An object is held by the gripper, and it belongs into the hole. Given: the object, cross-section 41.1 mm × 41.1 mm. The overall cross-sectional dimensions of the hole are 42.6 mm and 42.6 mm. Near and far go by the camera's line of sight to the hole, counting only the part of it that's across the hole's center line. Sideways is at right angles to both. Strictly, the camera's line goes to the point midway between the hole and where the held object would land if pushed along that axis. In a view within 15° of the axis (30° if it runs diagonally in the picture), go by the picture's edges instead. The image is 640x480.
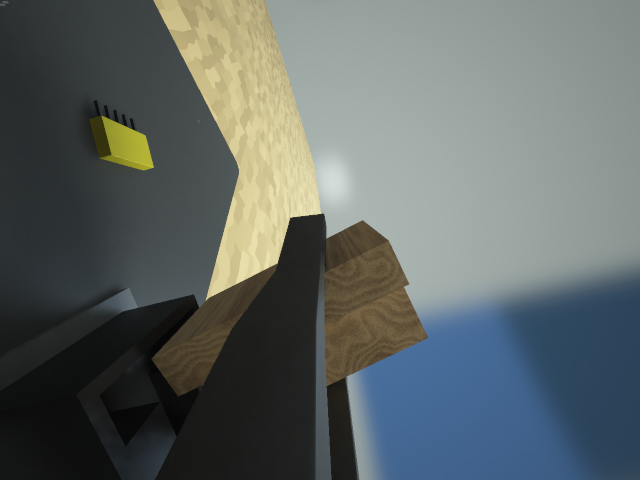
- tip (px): [216, 368]
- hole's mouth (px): [182, 397]
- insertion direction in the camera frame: [-0.97, 0.24, 0.09]
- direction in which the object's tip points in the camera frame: [-0.89, 0.45, 0.05]
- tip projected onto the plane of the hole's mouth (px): [200, 371]
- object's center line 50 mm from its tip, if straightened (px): [350, 339]

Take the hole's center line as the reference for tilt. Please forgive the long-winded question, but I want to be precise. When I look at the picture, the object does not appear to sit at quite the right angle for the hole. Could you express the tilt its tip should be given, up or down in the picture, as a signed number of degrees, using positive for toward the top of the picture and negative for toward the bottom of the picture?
+12°

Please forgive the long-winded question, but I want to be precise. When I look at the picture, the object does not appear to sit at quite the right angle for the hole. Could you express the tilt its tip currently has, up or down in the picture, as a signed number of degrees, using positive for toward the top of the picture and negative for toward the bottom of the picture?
-12°

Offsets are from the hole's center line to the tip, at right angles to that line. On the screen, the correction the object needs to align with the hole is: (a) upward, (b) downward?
(b) downward

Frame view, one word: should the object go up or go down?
down

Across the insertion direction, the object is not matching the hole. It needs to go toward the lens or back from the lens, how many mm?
Toward the lens, 10 mm.

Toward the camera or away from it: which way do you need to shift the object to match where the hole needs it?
Toward
